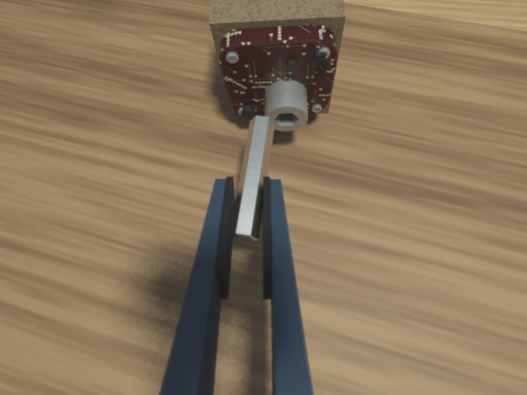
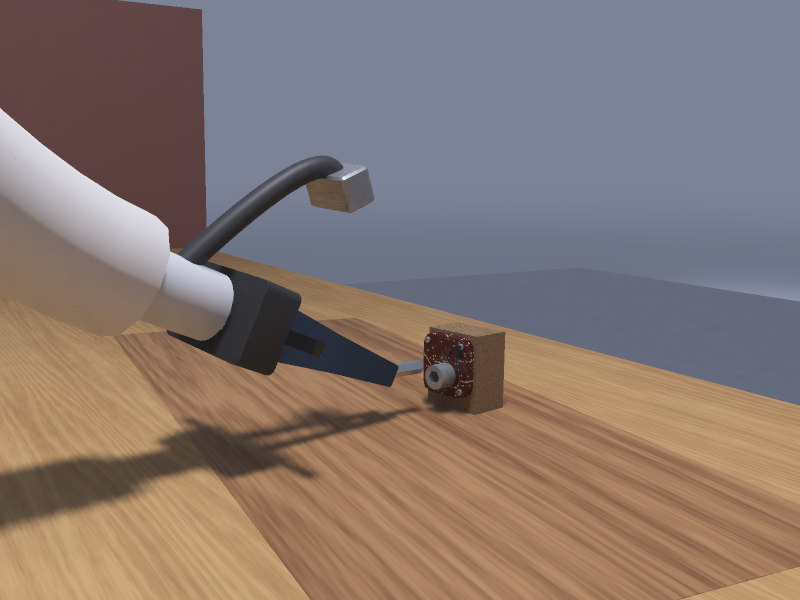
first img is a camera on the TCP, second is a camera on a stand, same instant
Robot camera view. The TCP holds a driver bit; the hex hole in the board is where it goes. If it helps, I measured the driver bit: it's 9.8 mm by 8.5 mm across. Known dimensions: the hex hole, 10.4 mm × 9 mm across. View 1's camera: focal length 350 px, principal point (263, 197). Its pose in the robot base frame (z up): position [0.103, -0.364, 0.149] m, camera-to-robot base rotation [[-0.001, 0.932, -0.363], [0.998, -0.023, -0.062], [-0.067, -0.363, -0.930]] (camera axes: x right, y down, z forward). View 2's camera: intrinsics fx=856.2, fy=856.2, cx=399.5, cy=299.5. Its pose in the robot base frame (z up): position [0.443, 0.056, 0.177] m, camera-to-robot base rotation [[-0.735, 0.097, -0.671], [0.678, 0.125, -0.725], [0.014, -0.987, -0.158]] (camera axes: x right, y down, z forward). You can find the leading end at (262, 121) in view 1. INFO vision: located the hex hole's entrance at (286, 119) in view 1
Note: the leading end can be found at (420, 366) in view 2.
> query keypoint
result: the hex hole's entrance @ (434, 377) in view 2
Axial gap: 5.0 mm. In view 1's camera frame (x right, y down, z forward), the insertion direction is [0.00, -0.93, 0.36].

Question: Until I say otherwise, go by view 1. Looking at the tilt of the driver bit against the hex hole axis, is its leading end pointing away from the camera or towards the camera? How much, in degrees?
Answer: 0 degrees

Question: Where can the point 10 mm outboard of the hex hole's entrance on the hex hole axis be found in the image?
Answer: (286, 141)

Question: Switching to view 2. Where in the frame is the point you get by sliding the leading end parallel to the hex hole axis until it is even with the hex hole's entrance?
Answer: (425, 365)

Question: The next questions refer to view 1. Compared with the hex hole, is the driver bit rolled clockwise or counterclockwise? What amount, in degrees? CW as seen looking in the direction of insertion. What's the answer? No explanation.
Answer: clockwise, 4 degrees

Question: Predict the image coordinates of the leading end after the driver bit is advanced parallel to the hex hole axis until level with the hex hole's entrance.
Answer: (262, 110)

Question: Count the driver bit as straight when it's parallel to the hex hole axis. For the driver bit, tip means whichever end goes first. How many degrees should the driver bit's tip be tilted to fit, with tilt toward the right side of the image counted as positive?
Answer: -8°

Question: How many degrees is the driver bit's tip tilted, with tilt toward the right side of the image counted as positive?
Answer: 8°

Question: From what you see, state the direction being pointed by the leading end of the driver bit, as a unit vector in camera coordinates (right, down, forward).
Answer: [0.14, -0.93, 0.35]

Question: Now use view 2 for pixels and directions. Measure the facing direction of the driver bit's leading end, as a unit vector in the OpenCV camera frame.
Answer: [0.82, -0.08, 0.57]

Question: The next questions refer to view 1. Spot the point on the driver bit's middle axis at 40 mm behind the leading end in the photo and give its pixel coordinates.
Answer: (246, 219)

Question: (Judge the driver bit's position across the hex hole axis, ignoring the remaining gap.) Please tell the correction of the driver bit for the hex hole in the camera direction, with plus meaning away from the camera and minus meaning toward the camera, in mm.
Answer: +6.8 mm

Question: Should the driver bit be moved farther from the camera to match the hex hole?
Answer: Yes

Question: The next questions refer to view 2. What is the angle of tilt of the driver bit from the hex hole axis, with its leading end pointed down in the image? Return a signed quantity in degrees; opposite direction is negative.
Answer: 3

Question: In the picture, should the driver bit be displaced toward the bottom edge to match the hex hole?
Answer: Yes

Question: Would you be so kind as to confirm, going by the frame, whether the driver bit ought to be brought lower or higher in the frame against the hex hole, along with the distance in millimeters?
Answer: Lower, 9.7 mm

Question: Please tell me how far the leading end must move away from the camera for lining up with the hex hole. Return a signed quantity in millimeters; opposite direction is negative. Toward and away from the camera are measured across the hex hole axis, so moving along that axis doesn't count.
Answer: -6.4

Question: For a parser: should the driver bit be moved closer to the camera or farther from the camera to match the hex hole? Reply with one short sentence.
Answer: It should be moved closer to the camera.
